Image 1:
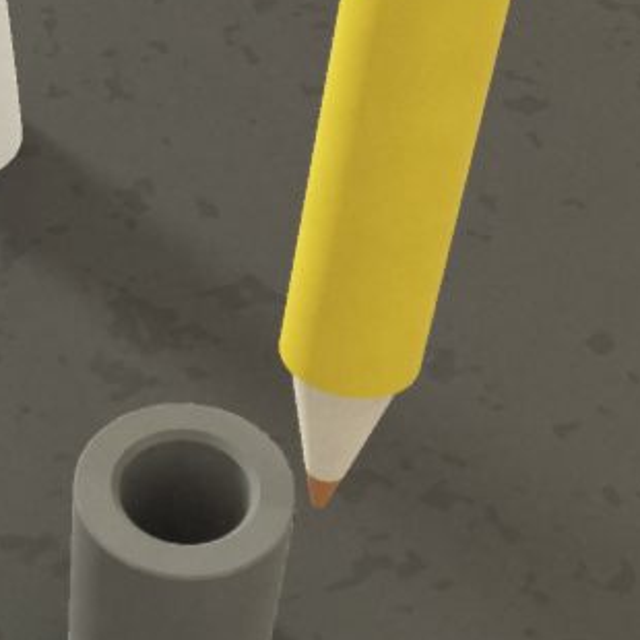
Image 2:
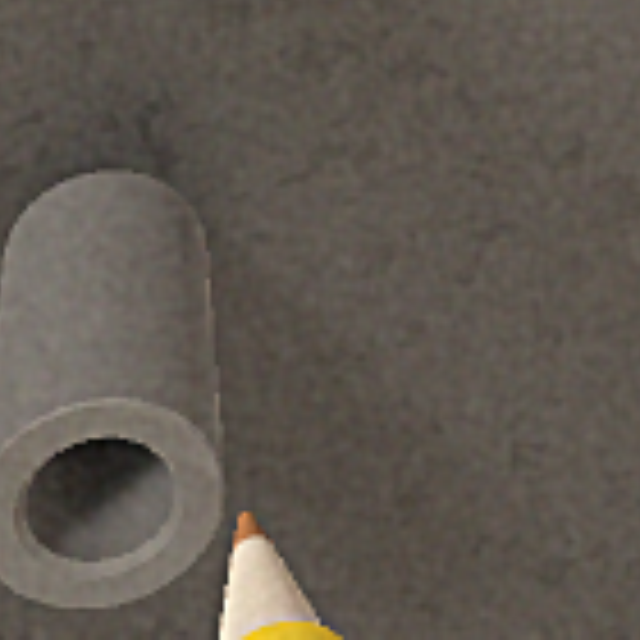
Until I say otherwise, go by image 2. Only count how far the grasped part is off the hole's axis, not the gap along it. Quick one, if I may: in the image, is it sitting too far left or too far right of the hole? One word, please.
right
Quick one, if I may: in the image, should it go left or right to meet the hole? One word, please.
left
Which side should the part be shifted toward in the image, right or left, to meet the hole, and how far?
Left, 16 mm
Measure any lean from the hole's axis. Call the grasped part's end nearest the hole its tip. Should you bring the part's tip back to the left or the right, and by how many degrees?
The right, 3°
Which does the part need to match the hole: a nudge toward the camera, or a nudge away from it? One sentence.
It needs a nudge toward the camera.
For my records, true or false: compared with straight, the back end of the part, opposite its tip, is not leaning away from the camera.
True
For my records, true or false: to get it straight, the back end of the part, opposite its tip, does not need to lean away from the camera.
False
